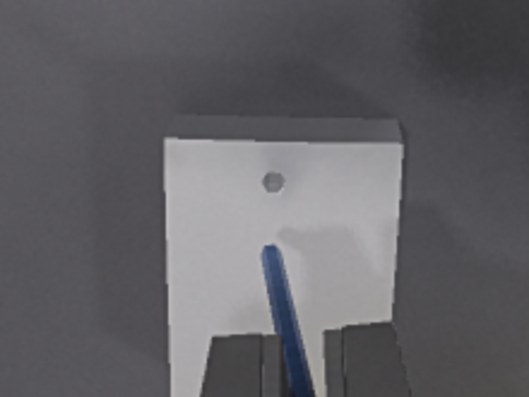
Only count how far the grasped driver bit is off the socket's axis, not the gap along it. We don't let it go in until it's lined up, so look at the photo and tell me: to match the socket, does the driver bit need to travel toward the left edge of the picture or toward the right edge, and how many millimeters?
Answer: Toward the left edge, 0.7 mm
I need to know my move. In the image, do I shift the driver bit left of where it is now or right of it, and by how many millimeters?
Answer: Left of it, 0.7 mm
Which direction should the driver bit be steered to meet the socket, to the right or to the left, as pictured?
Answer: It should be steered to the left.
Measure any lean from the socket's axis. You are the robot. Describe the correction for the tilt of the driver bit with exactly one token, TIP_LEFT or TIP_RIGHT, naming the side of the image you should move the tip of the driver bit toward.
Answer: TIP_RIGHT
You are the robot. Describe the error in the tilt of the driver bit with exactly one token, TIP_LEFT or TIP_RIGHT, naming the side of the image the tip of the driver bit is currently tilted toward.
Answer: TIP_LEFT
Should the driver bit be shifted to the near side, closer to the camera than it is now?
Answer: Yes
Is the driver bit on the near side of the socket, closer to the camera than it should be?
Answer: No
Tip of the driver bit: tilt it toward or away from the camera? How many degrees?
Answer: Toward, 4°
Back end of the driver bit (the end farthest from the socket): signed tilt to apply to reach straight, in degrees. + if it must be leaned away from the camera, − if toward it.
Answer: 4°
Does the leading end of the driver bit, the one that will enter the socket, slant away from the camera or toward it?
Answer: away
